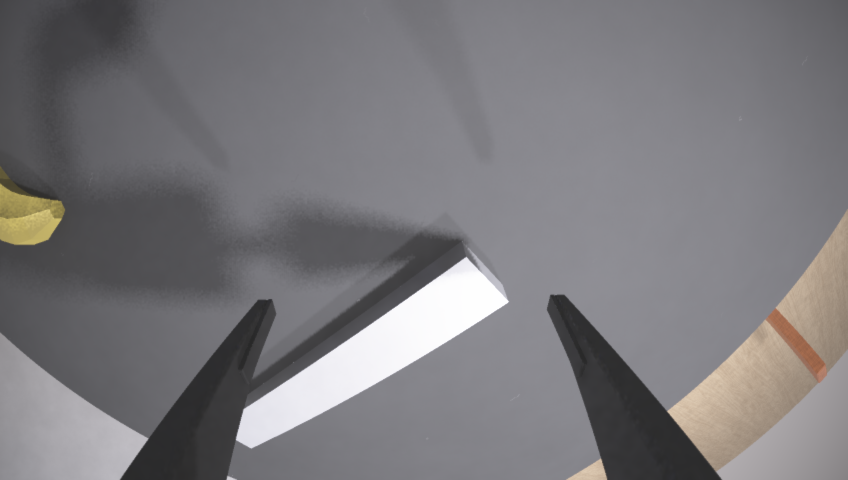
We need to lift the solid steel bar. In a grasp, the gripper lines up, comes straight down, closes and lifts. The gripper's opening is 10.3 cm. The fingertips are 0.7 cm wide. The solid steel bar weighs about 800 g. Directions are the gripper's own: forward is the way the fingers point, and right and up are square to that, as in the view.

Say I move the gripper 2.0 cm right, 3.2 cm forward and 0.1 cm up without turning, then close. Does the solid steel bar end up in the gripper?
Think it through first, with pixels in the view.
Open fingertips: (338, 259) and (567, 254)
Their height above the table: 0.9 cm
Way in: clear.
The fingers overlap it by 0.5 cm from their tips.
They meet a corner or a slope.
That's too steep for friction to hold.
Answer: No.
